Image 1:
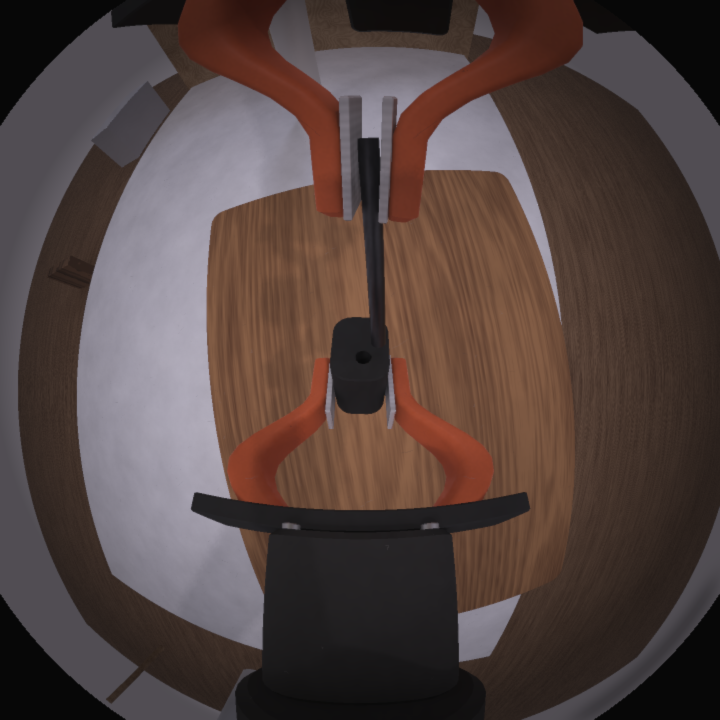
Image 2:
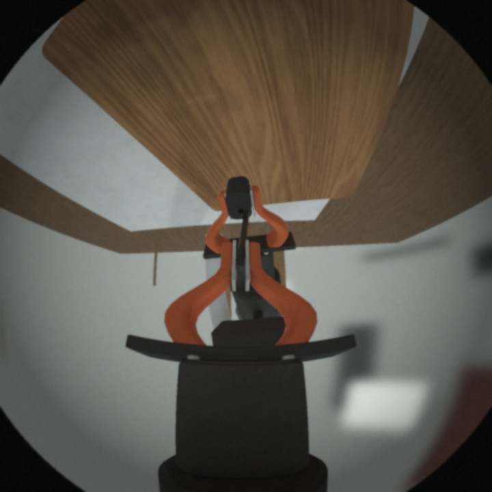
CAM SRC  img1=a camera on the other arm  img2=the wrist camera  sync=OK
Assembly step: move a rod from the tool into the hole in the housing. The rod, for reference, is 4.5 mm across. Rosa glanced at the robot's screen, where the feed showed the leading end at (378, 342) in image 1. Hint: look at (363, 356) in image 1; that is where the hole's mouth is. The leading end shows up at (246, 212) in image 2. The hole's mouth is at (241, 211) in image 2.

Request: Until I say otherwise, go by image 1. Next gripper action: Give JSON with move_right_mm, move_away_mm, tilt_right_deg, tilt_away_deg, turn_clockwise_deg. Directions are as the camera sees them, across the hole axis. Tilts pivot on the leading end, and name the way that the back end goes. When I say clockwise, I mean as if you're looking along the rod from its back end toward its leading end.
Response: {"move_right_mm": -4.5, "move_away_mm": -2.1, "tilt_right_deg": 4, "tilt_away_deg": -8, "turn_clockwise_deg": 0}
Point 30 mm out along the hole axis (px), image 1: (363, 284)
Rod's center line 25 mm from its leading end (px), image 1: (375, 270)
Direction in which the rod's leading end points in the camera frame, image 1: [0.07, 0.67, 0.74]
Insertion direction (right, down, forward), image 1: [0.01, 0.55, 0.83]
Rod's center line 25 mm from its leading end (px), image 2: (244, 231)
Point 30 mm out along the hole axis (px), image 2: (240, 238)
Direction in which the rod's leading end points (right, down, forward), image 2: [0.07, -0.64, 0.76]
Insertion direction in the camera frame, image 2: [-0.02, -0.74, 0.67]
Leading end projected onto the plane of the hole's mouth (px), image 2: (246, 208)
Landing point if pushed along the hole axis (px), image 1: (377, 352)
